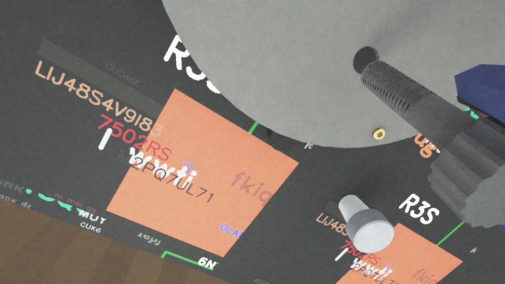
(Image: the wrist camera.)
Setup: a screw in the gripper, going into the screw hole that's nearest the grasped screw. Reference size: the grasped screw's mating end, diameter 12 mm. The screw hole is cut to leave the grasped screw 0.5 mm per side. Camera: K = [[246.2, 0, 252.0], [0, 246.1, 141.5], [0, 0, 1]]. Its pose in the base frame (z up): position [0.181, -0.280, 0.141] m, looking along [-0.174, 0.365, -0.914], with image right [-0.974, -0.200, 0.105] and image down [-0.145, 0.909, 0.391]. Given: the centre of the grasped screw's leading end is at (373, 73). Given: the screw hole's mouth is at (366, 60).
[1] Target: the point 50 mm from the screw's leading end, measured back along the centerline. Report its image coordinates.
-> (468, 143)

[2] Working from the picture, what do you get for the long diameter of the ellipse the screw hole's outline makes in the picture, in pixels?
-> 30 px

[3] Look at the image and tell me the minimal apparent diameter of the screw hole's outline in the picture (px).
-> 24 px

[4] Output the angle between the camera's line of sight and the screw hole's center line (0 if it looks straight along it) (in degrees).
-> 30.1°

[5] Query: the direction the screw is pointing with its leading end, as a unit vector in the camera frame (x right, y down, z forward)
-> [-0.12, -0.60, 0.79]

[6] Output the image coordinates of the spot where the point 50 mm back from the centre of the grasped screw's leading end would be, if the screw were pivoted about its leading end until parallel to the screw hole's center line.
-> (486, 101)

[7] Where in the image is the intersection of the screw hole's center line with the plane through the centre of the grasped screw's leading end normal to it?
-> (383, 63)

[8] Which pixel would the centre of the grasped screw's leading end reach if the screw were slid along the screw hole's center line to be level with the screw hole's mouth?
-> (357, 69)

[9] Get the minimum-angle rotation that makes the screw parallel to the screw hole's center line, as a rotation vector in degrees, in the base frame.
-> [13, 4, 0]

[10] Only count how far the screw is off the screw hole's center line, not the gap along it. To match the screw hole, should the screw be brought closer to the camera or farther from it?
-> Farther

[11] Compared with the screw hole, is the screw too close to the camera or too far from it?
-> Too close

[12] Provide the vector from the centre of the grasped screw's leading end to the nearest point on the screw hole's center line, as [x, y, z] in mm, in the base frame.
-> [-2.7, -4.7, 0.0]

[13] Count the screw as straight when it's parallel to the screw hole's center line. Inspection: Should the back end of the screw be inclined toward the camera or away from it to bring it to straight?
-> The back end should be inclined 3.6° toward the camera.

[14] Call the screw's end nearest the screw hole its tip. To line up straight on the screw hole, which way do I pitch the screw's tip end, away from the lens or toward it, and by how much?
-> Away from the lens, 3.6°

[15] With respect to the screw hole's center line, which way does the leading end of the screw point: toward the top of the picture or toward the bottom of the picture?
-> Up

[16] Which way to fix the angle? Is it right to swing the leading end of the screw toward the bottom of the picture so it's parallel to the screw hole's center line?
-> Yes

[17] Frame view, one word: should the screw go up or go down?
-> up

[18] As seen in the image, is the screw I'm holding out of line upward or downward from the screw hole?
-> downward
